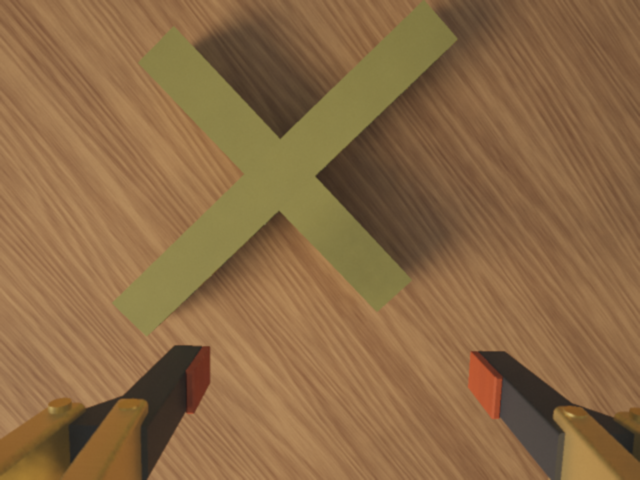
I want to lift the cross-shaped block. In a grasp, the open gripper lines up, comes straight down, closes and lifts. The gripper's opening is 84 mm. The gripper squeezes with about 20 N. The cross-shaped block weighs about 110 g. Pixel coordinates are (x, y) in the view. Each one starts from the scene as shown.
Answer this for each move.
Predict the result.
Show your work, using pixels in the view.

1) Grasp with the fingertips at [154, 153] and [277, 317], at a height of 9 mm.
Way in: clear.
The fingers overlap it by 14 mm from their tips.
Width at the pads: 20 mm
Once gripped, the pads press on it about 5° from head-on.
Weight: about 110 g
Center of mass: [281, 175], 37 mm horizontally from the middle of where it's gripped
The pads can hold that.
Answer: It's held firmly, and lifts cleanly.

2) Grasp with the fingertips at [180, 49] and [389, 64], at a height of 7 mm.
Way in: a finger hits the cross-shaped block at [162, 53].
Answer: A finger hits the cross-shaped block on the way in.
